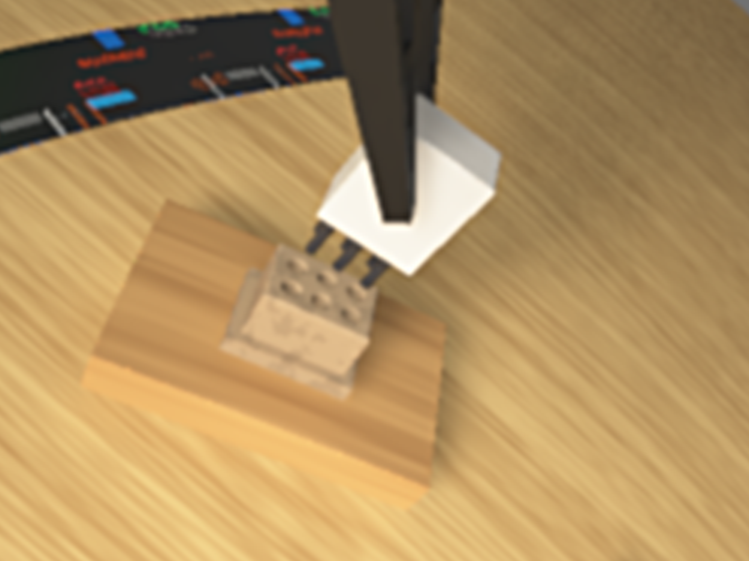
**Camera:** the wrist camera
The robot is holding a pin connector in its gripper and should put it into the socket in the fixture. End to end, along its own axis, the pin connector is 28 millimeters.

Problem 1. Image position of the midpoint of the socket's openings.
(324, 290)
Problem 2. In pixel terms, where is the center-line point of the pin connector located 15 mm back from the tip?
(396, 196)
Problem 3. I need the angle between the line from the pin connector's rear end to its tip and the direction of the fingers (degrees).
38
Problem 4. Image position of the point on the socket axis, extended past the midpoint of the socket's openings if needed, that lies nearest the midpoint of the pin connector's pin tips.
(332, 278)
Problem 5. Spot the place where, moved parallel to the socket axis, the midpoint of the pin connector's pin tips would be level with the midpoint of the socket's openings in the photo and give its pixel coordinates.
(333, 269)
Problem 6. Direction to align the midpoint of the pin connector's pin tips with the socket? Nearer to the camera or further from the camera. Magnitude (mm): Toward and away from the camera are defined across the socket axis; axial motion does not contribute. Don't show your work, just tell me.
5 mm nearer
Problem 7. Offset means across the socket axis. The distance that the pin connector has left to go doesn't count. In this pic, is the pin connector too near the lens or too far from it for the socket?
Too far
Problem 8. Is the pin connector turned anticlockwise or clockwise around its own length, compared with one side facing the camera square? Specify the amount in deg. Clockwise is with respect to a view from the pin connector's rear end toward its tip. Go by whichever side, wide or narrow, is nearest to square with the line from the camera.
13 degrees anticlockwise
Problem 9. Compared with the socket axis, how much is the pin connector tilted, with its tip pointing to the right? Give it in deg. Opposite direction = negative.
-6
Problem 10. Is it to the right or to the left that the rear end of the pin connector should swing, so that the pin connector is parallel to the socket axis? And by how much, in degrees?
6 degrees left
